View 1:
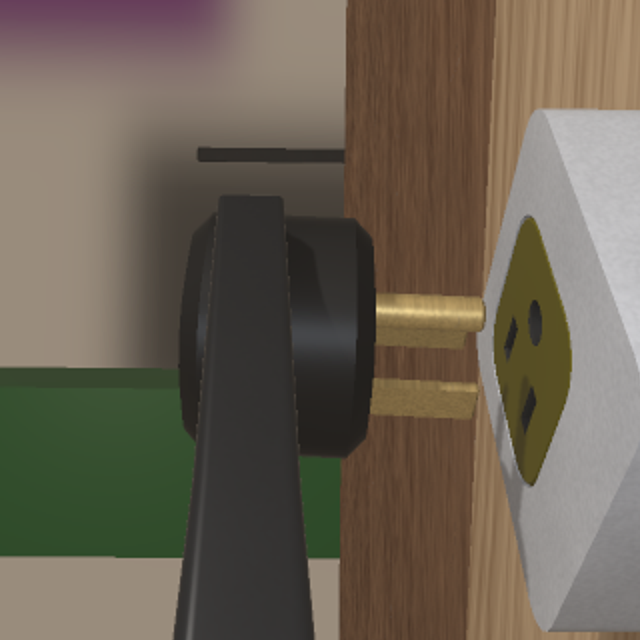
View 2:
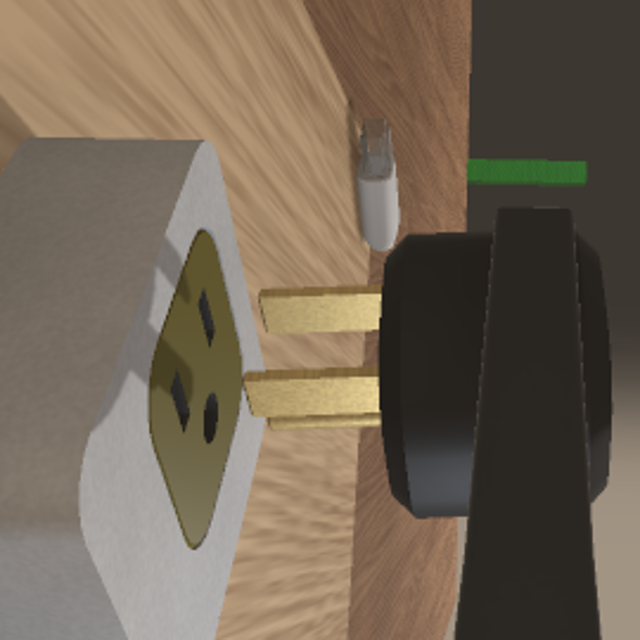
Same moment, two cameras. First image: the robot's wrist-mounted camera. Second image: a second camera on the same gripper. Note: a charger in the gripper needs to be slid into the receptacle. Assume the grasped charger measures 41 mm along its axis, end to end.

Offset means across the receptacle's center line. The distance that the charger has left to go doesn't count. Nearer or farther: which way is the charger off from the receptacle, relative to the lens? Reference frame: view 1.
Farther

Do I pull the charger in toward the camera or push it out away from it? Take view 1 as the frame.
Pull it in toward the camera, 1 mm.

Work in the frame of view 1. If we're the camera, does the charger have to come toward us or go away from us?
toward us

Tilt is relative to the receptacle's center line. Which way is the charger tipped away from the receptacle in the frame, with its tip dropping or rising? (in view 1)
dropping

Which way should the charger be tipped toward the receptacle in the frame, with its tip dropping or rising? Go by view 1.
rising

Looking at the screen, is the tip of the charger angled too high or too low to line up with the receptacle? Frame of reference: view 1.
Too low

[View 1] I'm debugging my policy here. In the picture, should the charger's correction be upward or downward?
Downward

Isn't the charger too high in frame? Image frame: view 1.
Yes

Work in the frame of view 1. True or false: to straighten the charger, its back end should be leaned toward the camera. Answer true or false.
true
